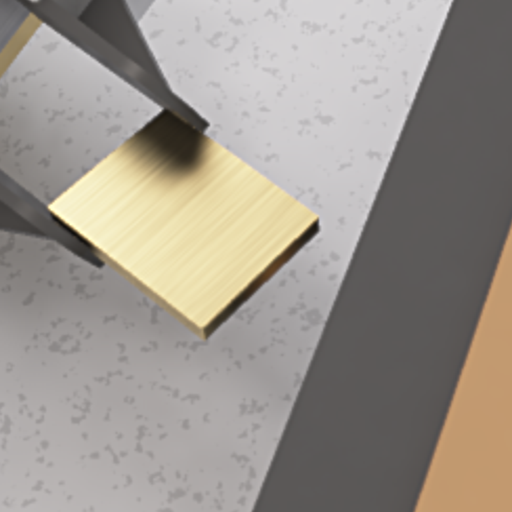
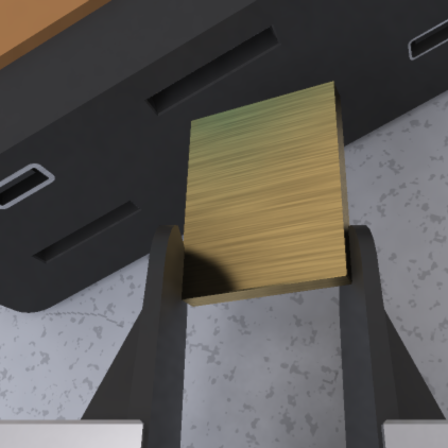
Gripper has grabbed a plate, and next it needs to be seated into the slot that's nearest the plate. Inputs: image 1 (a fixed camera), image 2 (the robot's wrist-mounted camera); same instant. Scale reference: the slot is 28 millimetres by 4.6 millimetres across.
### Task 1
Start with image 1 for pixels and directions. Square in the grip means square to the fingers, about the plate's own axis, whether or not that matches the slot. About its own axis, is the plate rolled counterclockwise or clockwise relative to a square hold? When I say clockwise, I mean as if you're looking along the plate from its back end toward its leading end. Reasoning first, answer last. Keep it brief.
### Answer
Across its leading end, its midline runs from (203, 335) to (320, 224)
Square in the fingers, that would run from (211, 347) to (314, 209)
So it's rolled about 23° counterclockwise
Answer: counterclockwise

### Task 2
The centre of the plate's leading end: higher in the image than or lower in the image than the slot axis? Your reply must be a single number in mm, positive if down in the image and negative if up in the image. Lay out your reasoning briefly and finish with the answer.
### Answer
Leading end at (263, 278), slot at (360, 274)
Gap along the axis ≈ 14.8 mm
Pushed straight in, it lands at (349, 301)
Its miss has a component of 29.0 px down in the image
Scale that way ≈ 6.28 px/mm
Offset = 29.0 / 6.28 = 4.6 mm
Answer: 4.6

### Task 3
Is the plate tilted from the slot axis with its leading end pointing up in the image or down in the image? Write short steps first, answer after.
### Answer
Leading end at (263, 278)
30 mm back along its center line: (132, 179)
If it were straight, that would be at (94, 233)
The difference has a component of 61.4 px up in the image
At about 6.01 px/mm, that's 61.4 / 6.01 = 10.2 mm
Its back end leans asin(10.2 / 30) = 20° that way, so its leading end points down in the image
Answer: down

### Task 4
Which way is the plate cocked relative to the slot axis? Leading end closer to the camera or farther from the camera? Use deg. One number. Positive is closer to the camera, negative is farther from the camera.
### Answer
9

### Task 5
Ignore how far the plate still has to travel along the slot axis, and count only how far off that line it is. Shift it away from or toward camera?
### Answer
Away

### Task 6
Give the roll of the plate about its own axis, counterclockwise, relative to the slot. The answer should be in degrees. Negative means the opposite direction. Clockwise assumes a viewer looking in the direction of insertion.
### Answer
4
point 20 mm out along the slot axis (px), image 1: (245, 244)
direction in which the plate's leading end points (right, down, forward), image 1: [0.76, 0.55, -0.35]
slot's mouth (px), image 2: (213, 72)
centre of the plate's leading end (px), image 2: (263, 108)
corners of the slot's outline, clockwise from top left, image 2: (146, 100), (272, 26), (279, 44), (158, 114)
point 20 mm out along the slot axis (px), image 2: (248, 144)
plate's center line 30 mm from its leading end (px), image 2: (263, 259)
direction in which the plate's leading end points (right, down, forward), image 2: [0.00, -0.91, 0.41]
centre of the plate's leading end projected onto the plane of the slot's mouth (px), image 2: (236, 57)

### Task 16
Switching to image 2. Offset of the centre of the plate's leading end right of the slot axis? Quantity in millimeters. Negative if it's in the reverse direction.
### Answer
5.4
